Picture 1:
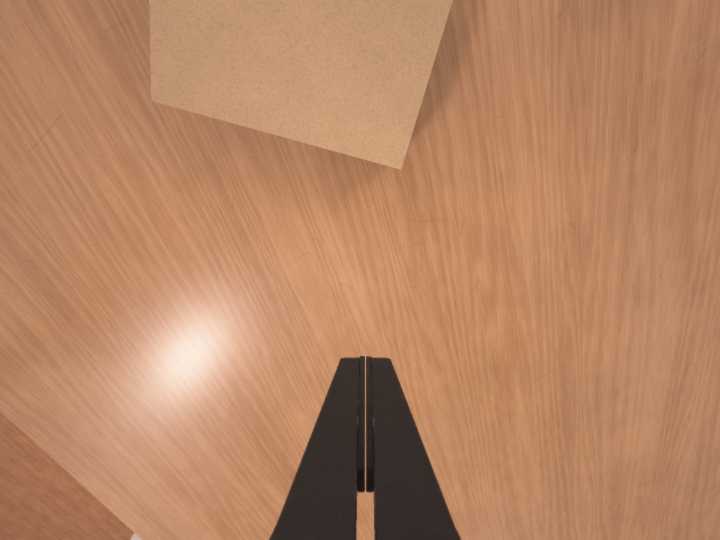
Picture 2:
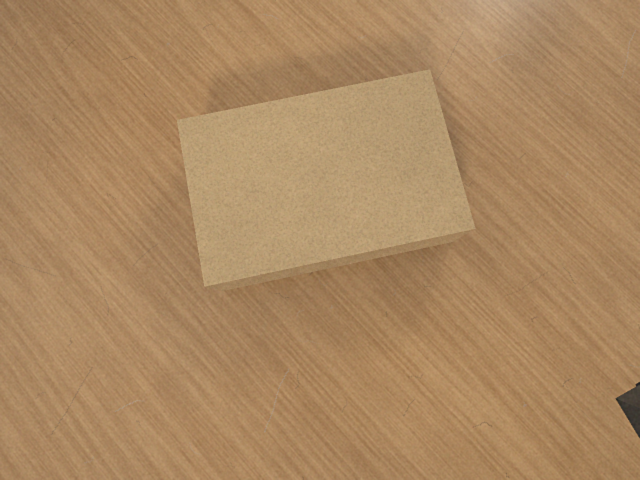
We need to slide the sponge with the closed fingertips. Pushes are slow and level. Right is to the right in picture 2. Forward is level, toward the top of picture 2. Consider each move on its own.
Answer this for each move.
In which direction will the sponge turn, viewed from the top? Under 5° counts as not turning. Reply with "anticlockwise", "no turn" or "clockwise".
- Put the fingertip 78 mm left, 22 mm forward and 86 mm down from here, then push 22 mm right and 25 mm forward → anticlockwise
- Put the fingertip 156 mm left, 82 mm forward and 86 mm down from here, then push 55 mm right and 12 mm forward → clockwise
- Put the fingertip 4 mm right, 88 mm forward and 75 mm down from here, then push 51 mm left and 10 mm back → no turn
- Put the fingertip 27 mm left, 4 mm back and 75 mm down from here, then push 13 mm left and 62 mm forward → anticlockwise
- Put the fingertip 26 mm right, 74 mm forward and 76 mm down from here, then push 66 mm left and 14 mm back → clockwise
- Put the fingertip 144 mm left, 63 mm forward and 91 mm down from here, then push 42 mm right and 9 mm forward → no turn
